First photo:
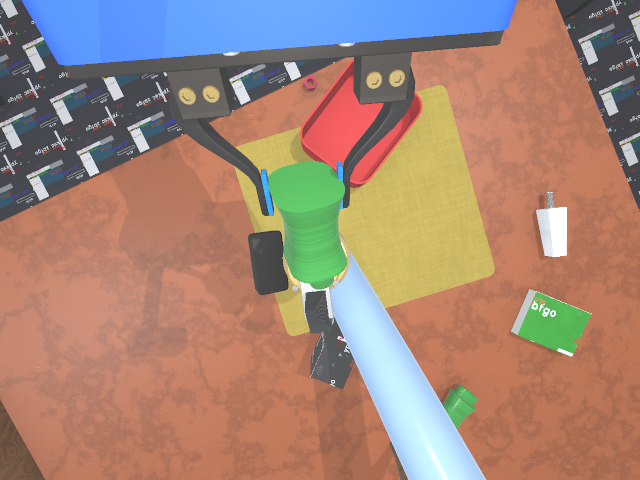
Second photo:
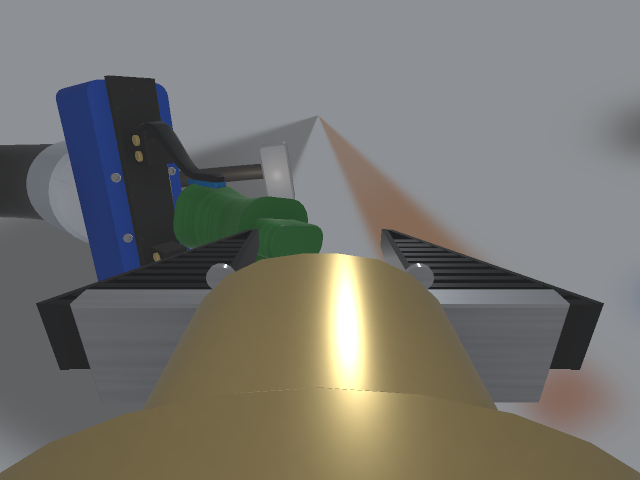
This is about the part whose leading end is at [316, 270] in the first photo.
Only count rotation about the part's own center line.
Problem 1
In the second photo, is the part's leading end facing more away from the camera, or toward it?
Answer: toward

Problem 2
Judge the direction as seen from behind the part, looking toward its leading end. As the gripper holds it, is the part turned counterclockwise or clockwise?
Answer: counterclockwise

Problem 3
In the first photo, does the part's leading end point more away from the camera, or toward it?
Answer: away

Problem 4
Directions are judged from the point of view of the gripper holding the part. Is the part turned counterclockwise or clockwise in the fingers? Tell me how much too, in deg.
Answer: counterclockwise, 14°
